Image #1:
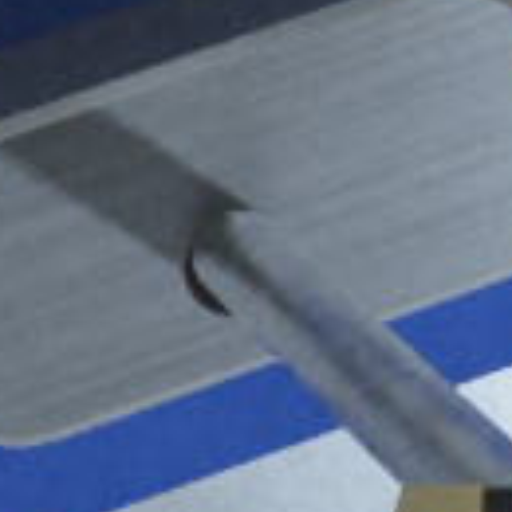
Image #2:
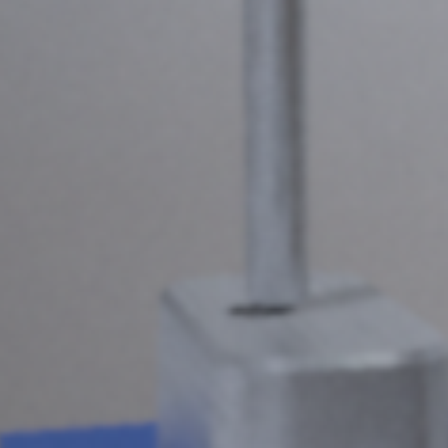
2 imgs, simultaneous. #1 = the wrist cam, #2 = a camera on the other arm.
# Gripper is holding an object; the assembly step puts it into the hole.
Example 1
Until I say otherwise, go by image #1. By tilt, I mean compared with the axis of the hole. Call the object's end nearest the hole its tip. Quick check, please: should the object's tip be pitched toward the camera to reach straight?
No
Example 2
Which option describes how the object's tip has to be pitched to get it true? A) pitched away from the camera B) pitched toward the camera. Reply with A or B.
A
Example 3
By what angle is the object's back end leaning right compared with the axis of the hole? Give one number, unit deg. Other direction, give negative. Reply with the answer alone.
10
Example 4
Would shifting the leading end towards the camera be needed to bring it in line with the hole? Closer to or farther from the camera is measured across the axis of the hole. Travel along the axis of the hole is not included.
no
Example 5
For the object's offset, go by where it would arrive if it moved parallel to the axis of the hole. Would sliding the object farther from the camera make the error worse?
No
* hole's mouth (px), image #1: (234, 268)
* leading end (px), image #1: (237, 253)
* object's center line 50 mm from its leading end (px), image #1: (439, 446)
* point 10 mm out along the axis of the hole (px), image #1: (248, 303)
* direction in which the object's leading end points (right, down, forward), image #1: [-0.42, -0.33, 0.85]
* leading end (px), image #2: (277, 294)
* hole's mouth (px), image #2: (261, 310)
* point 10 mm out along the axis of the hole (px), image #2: (262, 235)
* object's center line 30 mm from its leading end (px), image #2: (275, 77)
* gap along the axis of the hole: 2.1 mm
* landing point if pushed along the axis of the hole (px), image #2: (277, 310)
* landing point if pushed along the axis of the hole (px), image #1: (234, 246)
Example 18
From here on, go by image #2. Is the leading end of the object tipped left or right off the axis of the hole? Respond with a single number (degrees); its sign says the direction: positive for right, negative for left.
1
